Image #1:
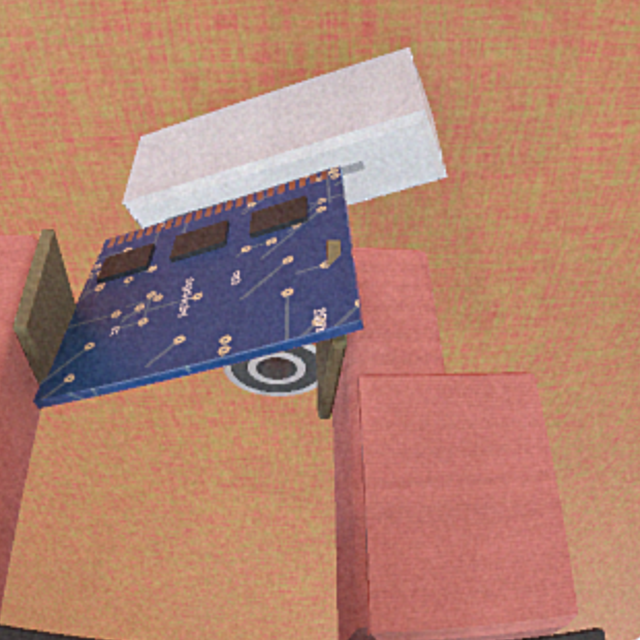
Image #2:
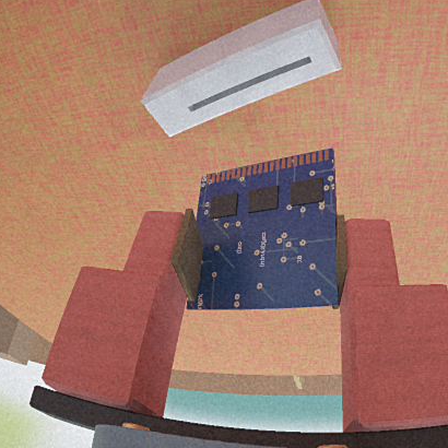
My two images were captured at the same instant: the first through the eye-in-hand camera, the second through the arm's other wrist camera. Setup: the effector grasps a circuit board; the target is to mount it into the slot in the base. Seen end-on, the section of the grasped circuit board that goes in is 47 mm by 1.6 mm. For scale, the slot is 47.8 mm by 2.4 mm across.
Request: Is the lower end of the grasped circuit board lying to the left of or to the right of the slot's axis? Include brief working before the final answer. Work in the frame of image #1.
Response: Leading end at (219, 207), slot at (261, 195)
Gap along the axis ≈ 21.6 mm
Pushed straight in, it lands at (228, 136)
Its miss has a component of 38.1 px left
Scale that way ≈ 4.66 px/mm
Offset = 38.1 / 4.66 = 8.2 mm
Answer: left

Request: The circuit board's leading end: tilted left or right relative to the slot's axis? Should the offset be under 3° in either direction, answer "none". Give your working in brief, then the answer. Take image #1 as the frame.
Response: Leading end at (219, 207)
30 mm back along its center line: (199, 300)
If it were straight, that would be at (202, 339)
The difference has a component of 5.0 px left
At about 6.61 px/mm, that's 5.0 / 6.61 = 0.8 mm
Its back end leans asin(0.8 / 30) = 2° that way, so its leading end points right
Answer: none

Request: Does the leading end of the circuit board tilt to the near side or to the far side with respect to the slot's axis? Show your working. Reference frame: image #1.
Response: If it were straight, the circuit board would be seen about 44° from end-on
It's seen about 28° from end-on
Its back end leans 44 - 28 = 16° to the near side, so its leading end points to the far side
Answer: far side

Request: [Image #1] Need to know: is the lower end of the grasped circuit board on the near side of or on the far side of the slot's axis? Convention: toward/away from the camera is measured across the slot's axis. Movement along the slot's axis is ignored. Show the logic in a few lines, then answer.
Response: Image #1: leading end at (219, 207), slot at (261, 195)
Image #2: leading end at (263, 163), slot at (245, 84)
Let g be the gap along the axis, d the offset away from image #1's camera, and s the offset to the right in image #1
s ≈ -8.2 mm
In image #1 it looks 2.8 mm out along the axis: 0.67 g + 0.74 d + 0.03 s = 2.8
In image #2 it looks 22.9 mm out along the axis: 0.53 g - 0.83 d + 0.18 s = 22.9
Solving: g = 21.7 mm, d = -15.5 mm
Answer: near side

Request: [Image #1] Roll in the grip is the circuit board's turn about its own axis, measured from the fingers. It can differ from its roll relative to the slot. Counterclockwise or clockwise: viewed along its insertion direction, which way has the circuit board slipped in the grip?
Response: It has slipped counterclockwise in the grip.

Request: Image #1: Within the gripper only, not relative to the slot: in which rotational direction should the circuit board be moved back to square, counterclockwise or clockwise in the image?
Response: Clockwise

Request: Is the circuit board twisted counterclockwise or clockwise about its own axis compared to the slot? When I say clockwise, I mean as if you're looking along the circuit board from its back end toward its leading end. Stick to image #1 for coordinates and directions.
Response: clockwise

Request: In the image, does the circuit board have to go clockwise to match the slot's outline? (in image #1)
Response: No.

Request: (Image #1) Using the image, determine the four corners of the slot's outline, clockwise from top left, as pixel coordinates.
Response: (164, 219), (361, 160), (365, 169), (169, 226)

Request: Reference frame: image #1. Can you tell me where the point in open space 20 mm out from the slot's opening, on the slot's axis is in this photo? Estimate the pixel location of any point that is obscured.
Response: (256, 261)

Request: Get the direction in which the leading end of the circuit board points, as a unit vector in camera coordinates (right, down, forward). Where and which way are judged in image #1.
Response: [0.05, -0.43, 0.90]

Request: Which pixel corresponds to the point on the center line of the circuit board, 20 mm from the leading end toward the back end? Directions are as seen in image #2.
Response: (259, 221)

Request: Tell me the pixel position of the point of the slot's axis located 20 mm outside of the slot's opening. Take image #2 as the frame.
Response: (237, 119)

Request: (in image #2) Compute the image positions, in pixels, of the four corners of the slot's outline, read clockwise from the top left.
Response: (187, 107), (309, 56), (312, 62), (190, 112)

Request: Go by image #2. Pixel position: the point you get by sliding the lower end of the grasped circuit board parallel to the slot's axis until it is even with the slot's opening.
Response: (268, 123)
